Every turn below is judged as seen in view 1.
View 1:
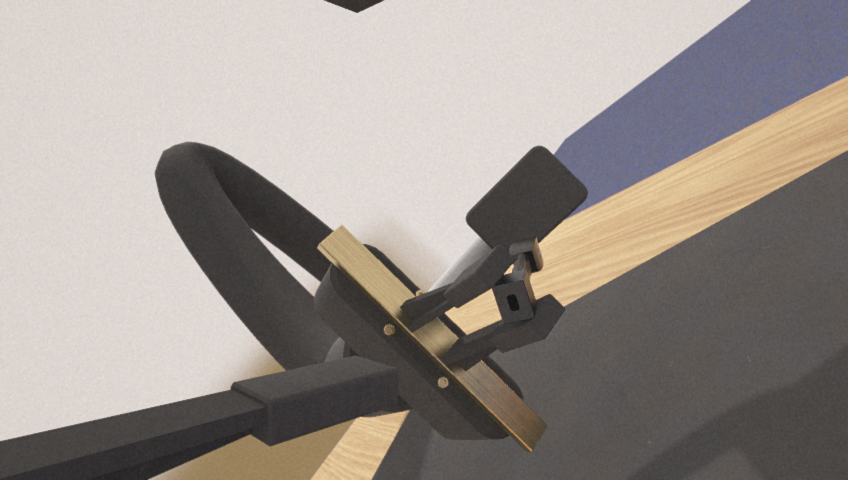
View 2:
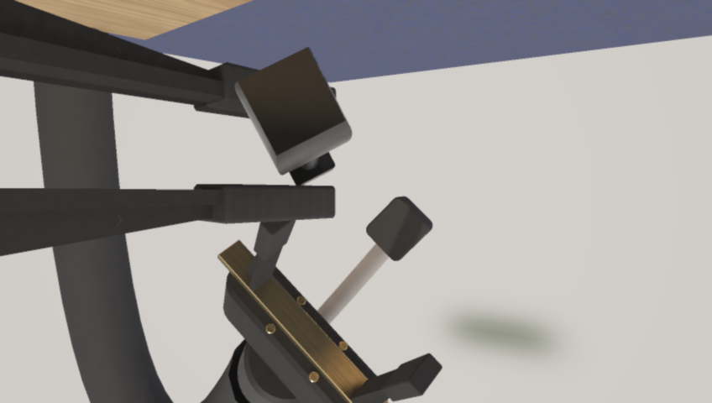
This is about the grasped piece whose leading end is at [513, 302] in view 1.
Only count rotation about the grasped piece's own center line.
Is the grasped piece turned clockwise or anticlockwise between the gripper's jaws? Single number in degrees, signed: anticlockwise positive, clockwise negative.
-28.0
